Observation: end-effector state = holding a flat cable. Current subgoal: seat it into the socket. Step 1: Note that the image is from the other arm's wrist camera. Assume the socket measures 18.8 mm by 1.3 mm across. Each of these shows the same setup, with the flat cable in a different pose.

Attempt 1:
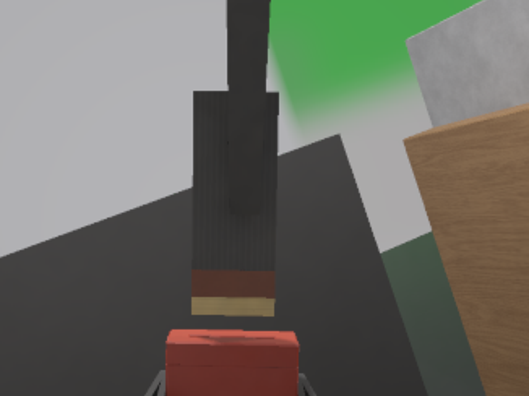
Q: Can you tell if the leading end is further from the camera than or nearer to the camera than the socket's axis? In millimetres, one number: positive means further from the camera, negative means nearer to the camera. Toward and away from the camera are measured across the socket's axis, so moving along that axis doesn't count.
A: 0.0
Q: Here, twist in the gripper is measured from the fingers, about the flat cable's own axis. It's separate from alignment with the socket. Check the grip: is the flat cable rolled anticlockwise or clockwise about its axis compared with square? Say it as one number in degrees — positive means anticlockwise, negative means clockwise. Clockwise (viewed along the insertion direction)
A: 0
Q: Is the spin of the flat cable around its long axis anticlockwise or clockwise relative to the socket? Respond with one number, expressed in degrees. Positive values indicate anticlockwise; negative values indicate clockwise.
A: 0
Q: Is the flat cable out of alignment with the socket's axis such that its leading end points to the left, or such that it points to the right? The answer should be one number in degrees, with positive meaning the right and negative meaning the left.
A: 0
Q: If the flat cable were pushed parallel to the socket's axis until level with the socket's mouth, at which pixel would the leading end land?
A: (232, 336)

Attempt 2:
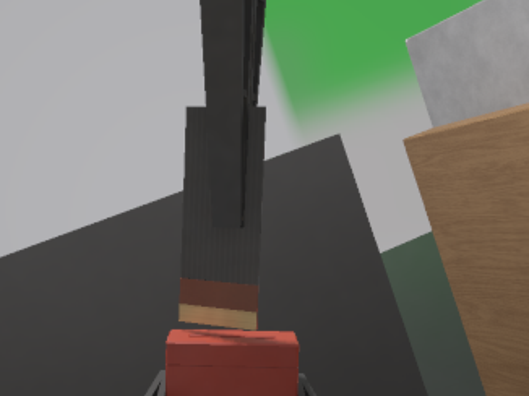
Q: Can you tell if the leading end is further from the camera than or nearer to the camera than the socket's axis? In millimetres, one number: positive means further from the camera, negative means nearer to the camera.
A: 2.4
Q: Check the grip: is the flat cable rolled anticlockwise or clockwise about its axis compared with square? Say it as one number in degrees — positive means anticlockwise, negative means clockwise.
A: 0
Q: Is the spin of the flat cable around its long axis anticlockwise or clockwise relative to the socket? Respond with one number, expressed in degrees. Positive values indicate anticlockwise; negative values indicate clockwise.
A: -17
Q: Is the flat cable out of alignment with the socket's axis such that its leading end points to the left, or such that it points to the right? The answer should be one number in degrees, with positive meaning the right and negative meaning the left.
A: -1
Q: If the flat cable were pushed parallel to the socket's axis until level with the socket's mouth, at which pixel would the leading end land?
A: (217, 333)

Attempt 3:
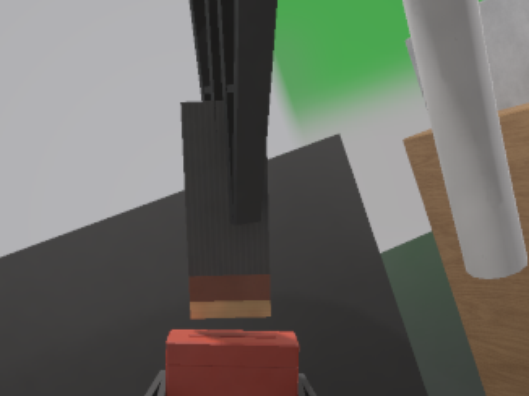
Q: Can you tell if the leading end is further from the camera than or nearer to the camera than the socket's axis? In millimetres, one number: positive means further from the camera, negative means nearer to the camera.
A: 4.8
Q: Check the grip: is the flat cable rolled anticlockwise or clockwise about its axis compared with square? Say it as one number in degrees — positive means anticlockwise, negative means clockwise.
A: -30
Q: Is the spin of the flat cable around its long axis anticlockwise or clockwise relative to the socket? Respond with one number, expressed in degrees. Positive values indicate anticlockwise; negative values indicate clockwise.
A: 0
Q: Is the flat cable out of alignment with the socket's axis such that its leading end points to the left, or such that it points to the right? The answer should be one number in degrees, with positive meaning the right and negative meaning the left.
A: 3
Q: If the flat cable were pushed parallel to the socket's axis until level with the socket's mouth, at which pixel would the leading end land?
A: (230, 330)

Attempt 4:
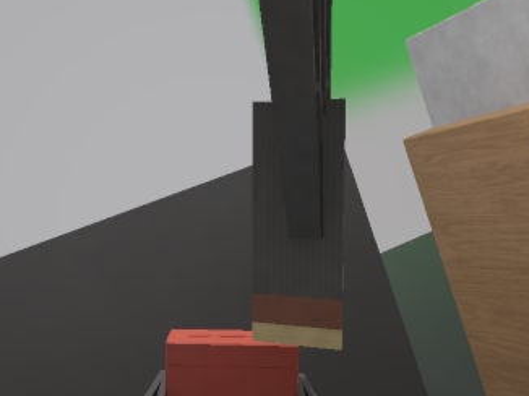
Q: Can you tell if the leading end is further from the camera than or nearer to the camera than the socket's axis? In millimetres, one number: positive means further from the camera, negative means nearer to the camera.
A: -11.1
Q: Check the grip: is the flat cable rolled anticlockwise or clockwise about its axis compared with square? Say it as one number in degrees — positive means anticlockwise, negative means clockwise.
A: 0
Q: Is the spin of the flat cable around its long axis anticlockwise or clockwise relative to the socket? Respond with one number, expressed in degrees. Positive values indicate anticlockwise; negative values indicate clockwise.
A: -19
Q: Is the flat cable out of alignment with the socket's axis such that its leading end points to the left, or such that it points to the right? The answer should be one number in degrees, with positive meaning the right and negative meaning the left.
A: 1
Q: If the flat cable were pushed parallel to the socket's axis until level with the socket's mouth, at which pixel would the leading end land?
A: (295, 352)

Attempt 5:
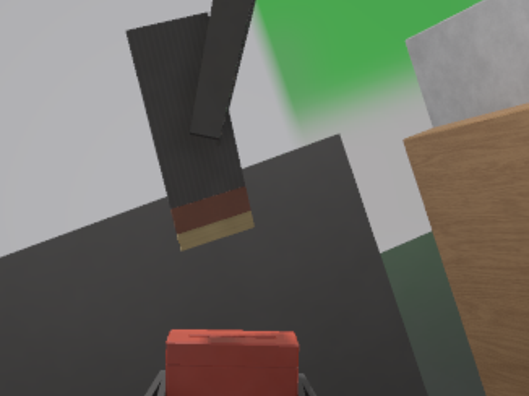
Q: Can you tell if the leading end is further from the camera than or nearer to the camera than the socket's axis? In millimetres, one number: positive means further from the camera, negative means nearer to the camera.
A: 6.7
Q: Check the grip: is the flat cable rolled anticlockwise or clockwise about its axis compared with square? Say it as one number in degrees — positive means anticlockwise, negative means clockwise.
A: 17
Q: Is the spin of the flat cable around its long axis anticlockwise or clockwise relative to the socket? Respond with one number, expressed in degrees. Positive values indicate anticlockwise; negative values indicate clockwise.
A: 21
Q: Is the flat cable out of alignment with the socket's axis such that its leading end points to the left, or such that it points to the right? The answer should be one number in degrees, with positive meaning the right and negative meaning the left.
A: 13
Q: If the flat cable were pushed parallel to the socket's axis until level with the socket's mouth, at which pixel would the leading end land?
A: (216, 328)

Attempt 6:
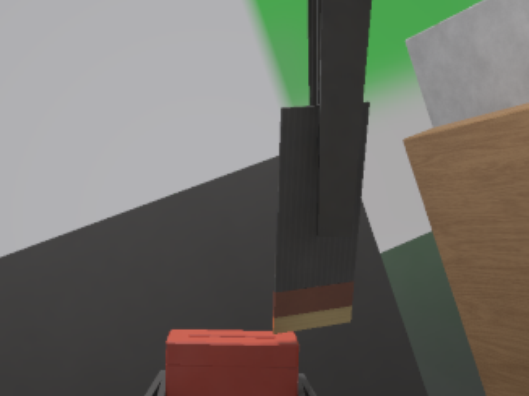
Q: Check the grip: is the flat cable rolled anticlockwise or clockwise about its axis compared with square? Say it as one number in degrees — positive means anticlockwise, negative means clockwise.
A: 19
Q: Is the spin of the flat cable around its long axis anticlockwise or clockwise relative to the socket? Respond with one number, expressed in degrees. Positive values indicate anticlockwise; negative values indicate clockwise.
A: 19
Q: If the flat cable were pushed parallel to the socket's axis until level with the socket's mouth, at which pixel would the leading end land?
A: (311, 339)

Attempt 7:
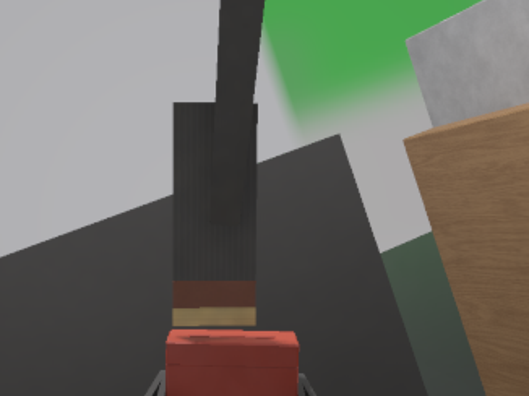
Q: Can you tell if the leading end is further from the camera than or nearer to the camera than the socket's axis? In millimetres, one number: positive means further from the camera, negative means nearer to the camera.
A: 0.1
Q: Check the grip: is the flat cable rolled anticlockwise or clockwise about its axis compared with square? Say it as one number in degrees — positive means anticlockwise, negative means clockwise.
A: 6
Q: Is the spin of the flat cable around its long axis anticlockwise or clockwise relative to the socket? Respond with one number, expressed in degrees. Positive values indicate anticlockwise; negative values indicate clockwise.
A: 6
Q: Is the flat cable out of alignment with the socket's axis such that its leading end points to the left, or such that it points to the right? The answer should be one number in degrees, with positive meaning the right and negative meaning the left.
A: 0
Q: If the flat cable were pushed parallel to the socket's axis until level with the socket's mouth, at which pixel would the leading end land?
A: (214, 335)

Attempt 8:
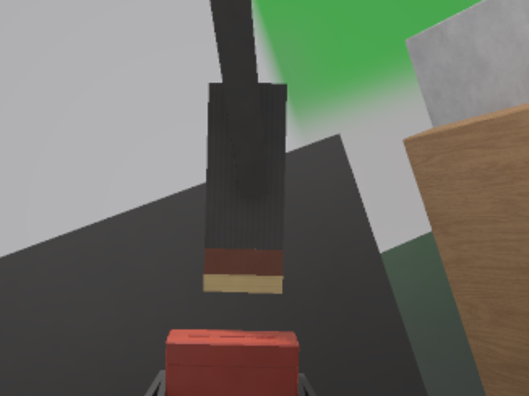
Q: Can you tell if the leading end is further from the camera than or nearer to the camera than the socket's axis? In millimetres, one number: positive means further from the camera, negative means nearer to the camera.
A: 7.8
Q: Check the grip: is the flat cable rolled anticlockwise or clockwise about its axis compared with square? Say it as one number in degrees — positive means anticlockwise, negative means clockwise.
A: -2
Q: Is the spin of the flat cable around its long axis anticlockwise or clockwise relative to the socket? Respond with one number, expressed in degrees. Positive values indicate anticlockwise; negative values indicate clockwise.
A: -2
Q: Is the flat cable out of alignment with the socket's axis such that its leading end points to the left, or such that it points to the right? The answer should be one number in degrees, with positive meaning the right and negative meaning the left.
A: 0
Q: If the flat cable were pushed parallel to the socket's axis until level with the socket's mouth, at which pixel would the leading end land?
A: (242, 327)
